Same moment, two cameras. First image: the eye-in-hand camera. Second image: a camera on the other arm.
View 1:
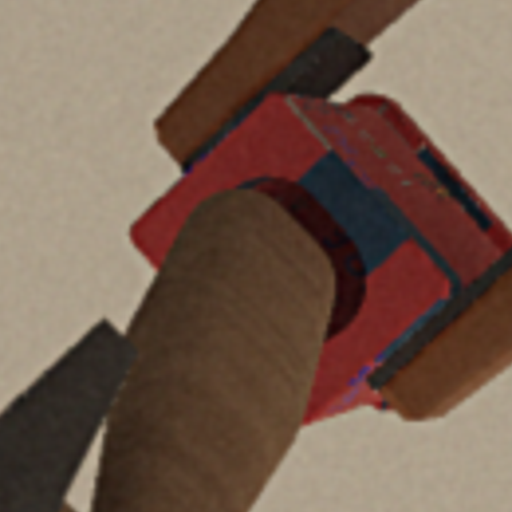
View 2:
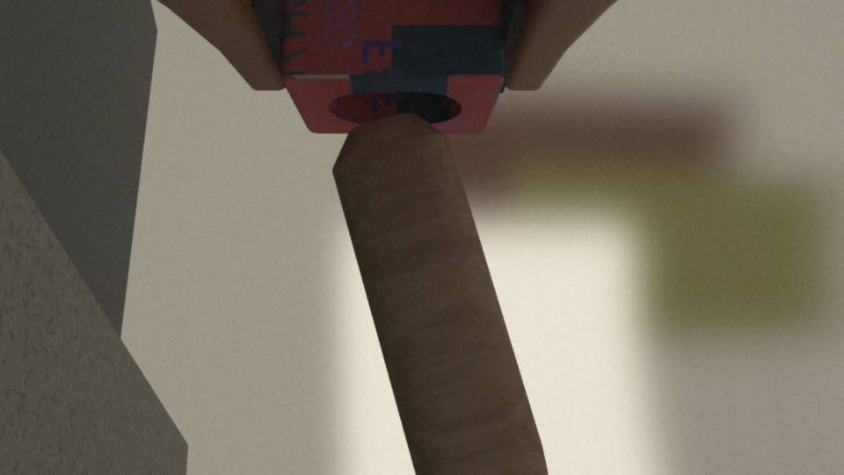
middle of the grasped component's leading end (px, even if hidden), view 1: (262, 255)
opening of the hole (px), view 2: (395, 109)

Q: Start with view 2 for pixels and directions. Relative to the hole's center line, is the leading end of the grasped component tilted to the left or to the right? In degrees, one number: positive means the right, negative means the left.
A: -16

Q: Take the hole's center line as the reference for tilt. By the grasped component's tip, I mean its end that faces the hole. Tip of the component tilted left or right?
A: Left
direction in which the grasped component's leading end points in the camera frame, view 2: [-0.28, -0.95, 0.14]
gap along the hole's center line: 2 mm
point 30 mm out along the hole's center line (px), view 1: (188, 268)
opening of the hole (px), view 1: (286, 260)
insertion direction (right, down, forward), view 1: [0.15, -0.11, 0.98]
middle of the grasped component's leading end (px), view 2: (382, 126)
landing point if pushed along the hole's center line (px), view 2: (382, 112)
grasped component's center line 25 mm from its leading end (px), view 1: (235, 324)
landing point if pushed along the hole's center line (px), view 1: (267, 254)

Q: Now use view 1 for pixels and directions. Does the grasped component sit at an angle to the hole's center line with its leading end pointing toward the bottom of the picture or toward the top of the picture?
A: up

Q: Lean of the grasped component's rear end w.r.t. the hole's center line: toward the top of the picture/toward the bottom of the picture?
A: down
